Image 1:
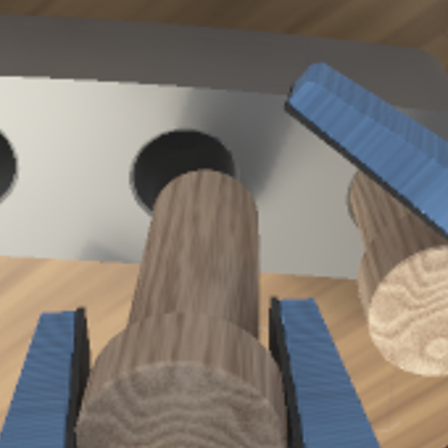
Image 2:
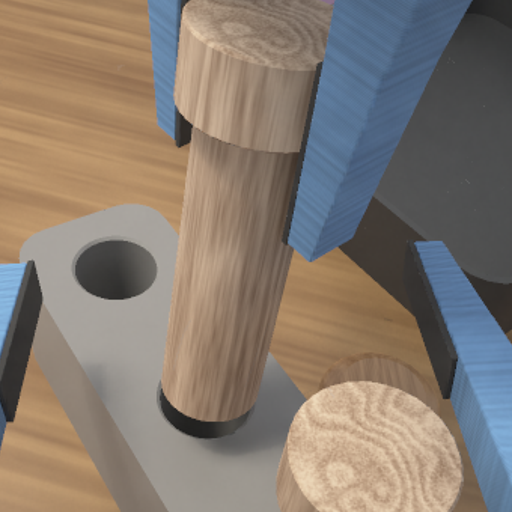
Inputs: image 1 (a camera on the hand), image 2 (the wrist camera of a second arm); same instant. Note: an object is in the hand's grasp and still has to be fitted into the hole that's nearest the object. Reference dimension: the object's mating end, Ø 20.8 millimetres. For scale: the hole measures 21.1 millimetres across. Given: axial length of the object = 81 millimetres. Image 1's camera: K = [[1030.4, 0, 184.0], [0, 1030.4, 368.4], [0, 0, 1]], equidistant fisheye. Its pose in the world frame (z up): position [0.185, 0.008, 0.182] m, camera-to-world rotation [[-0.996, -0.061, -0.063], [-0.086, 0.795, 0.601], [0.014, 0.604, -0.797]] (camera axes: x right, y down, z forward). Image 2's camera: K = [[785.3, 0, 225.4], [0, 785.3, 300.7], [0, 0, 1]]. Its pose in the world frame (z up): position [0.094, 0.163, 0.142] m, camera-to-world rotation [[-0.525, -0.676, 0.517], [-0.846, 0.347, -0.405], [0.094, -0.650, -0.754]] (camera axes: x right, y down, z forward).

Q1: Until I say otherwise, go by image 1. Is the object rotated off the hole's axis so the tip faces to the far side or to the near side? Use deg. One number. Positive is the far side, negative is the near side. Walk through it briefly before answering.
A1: If it were straight, the object would be seen about 29° from end-on
It's seen about 22° from end-on
Its back end leans 29 - 22 = 7° to the near side, so its tip points to the far side
So: 7
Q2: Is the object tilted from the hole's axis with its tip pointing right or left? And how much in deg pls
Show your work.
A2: Tip at [206, 216]
50 mm back along its center line: [192, 339]
If it were straight, that would be at [215, 369]
The difference has a component of 21.8 px left
At about 6.42 px/mm, that's 21.8 / 6.42 = 3.4 mm
Its back end leans asin(3.4 / 50) = 4° that way, so its tip points right
So: 4° right
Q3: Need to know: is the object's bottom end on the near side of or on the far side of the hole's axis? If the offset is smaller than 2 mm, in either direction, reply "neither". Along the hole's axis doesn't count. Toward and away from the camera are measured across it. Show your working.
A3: Image 1: tip at [206, 216], hole at [184, 178]
Image 2: tip at [209, 389], hole at [206, 396]
Let g be the gap along the axis, d the offset away from image 1's camera, and s the offset to the right in image 1
s ≈ 3.9 mm
In image 1 it looks 7.6 mm out along the axis: 0.45 g + 0.89 d - 0.02 s = 7.6
In image 2 it looks 1.5 mm out along the axis: 0.56 g - 0.59 d - 0.59 s = 1.5
Solving: g = 10.4 mm, d = 3.4 mm
So: far side
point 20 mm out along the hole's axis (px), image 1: [186, 225]
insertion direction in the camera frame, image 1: [-0.01, -0.60, 0.80]
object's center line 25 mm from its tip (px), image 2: [224, 303]
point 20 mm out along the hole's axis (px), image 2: [213, 343]
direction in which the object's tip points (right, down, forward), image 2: [-0.14, 0.74, 0.66]
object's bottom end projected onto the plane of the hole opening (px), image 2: [205, 415]
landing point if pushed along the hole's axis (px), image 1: [204, 192]
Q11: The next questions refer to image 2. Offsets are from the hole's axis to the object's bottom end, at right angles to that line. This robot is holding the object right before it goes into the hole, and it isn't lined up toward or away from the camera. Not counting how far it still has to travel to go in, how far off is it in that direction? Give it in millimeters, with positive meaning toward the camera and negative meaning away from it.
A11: +5.1 mm
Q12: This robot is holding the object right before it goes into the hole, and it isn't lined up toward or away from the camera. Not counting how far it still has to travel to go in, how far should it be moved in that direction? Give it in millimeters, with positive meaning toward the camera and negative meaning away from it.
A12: -5.1 mm
